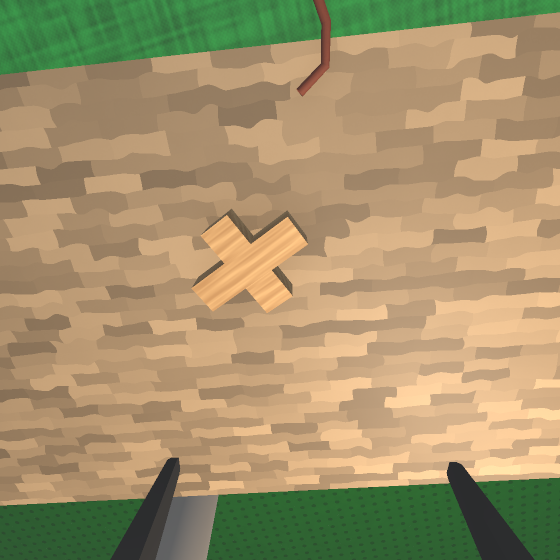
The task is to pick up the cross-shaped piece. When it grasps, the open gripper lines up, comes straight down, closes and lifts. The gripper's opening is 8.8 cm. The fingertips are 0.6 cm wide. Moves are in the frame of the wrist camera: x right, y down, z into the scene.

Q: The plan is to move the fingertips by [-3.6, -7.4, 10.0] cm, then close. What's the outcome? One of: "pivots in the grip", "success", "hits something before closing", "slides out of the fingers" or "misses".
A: success
